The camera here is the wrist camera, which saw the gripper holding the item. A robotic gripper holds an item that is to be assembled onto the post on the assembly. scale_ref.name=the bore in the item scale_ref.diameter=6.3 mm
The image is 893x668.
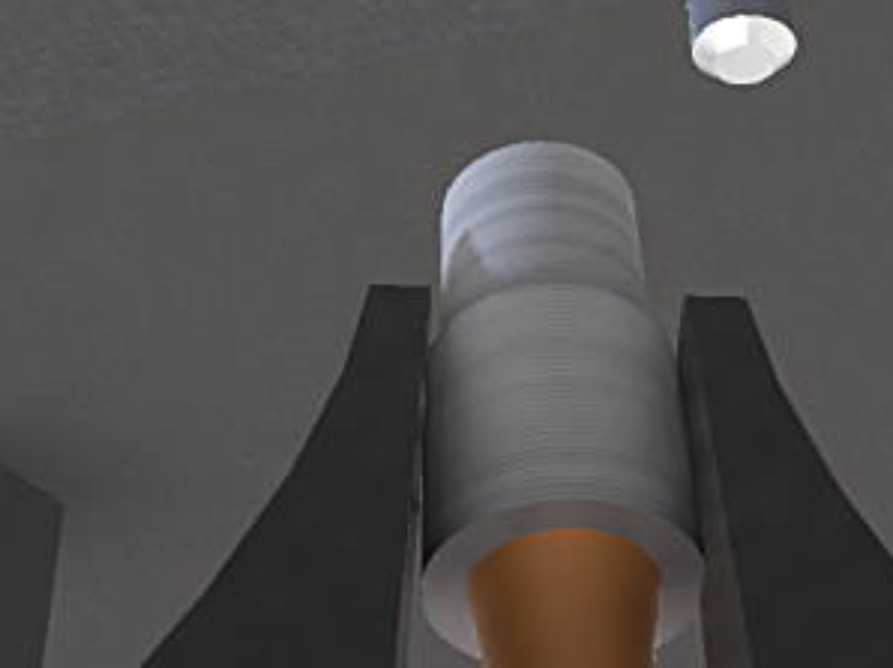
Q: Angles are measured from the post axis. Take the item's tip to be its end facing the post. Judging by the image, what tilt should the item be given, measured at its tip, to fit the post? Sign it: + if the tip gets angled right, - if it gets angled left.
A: 4°

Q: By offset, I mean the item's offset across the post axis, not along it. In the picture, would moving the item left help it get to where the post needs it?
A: No

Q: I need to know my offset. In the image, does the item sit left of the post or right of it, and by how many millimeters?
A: Left of it, 12.7 mm

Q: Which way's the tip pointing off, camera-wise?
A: Away from the camera.

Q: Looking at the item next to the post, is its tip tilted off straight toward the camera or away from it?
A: Its tip is tilted off away from the camera.

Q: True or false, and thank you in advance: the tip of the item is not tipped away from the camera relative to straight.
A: False

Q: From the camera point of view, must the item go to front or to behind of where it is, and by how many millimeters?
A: To front, 11.9 mm
